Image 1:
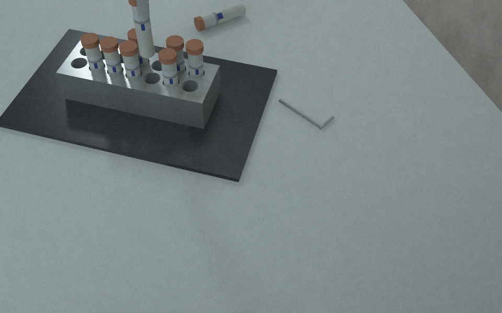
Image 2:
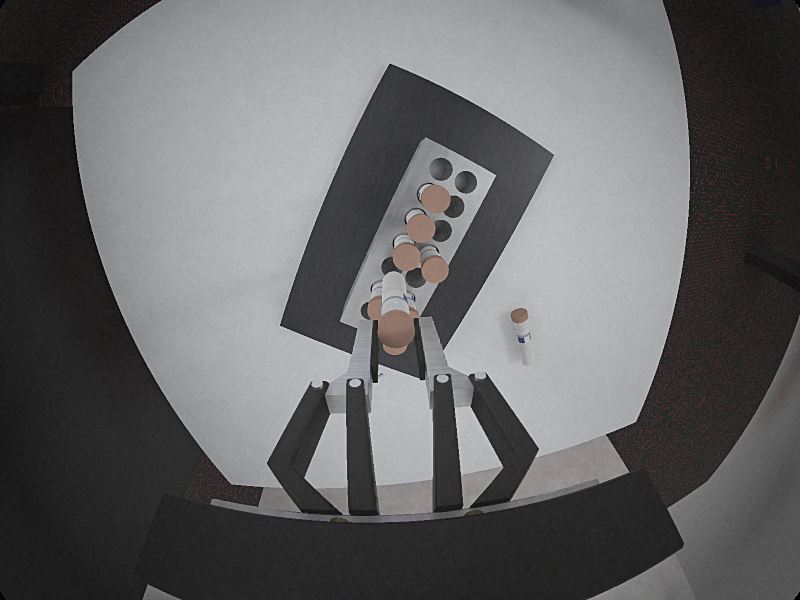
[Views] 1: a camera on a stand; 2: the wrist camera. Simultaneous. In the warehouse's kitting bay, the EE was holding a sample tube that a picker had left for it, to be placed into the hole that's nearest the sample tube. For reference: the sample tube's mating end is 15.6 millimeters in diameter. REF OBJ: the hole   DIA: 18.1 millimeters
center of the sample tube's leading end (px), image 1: x=147, y=53
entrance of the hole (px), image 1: x=152, y=78
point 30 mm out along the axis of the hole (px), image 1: x=148, y=57
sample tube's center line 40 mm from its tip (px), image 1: x=142, y=22
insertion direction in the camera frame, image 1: [-0.02, 0.63, 0.78]
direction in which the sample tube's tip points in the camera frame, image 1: [-0.02, 0.63, 0.78]
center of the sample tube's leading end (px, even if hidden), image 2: x=393, y=281
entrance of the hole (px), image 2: x=392, y=267
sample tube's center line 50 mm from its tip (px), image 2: x=395, y=313
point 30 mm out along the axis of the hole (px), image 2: x=392, y=280
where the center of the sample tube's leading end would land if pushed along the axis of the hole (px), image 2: x=393, y=266
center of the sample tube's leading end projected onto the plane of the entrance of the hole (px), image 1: x=151, y=77
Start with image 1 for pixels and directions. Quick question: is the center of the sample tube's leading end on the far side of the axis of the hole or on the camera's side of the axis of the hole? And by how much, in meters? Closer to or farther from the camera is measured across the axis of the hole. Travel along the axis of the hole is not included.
far side, 0.0006 m
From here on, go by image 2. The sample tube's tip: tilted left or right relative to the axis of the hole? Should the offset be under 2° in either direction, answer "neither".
neither
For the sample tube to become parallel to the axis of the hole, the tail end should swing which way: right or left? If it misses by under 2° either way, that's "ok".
ok
